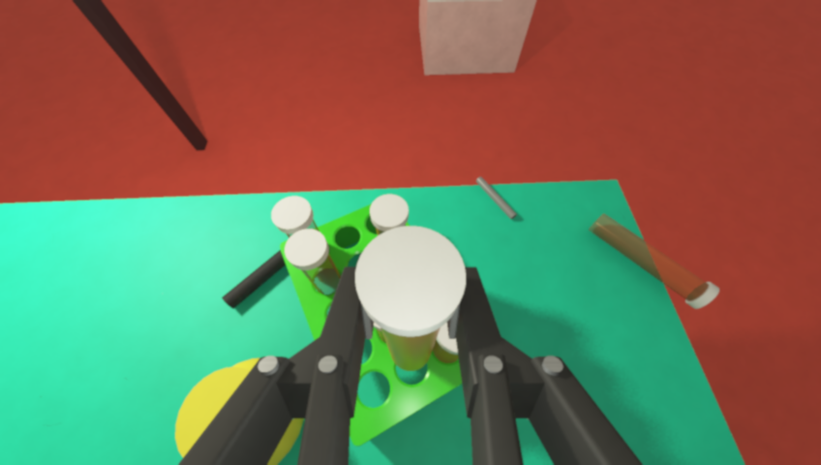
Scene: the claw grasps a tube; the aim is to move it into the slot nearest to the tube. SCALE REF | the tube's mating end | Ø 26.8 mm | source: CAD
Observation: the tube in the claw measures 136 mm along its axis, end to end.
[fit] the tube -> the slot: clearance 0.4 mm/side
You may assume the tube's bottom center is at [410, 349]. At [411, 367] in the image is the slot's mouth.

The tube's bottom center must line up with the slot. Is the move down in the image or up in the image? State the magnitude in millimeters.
3 mm down
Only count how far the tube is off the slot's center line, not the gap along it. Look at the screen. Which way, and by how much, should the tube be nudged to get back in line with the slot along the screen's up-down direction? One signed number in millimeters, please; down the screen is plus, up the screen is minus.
+3 mm
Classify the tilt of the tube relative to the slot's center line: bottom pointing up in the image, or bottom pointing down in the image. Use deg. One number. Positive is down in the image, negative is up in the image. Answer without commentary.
0
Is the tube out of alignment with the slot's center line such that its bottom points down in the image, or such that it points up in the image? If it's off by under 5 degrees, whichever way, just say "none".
none
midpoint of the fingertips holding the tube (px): [410, 285]
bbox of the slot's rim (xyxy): [396, 350, 427, 384]
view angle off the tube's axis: 9 degrees
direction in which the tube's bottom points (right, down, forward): [0.00, 0.48, 0.88]
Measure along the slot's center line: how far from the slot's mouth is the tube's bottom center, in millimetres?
Hard to tell when looking along the axis: roughly 55 to 86 mm. A look from the side would help.
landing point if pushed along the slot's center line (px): [410, 363]
